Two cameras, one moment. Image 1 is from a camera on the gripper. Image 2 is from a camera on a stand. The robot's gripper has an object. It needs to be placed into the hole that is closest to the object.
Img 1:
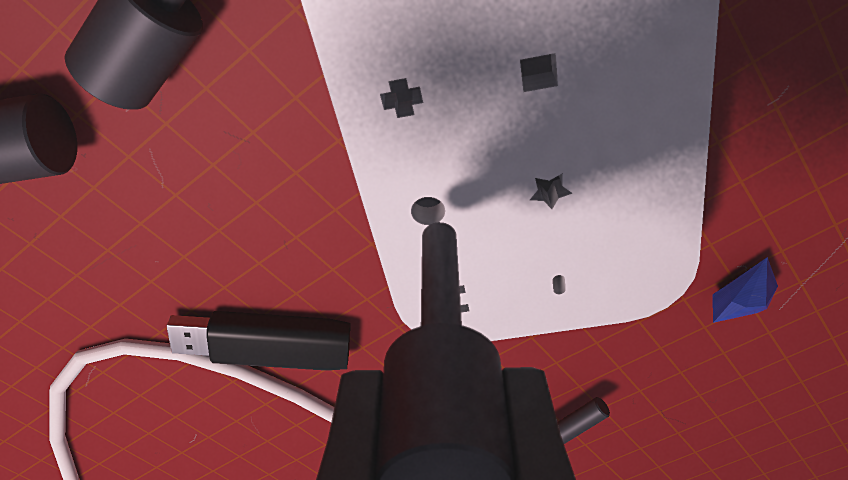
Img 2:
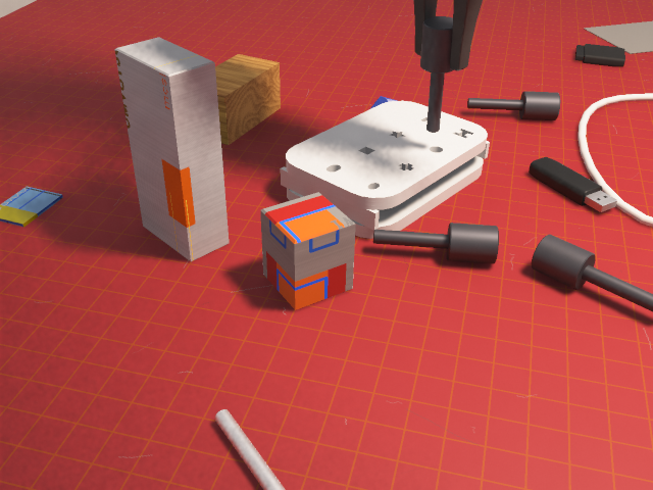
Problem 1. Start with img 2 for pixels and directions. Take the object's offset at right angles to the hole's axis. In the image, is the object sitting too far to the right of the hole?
No
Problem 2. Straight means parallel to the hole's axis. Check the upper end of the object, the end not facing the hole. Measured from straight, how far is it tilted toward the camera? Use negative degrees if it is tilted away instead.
2°
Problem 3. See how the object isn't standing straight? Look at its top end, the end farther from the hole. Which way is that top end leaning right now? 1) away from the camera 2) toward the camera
2
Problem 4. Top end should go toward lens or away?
away
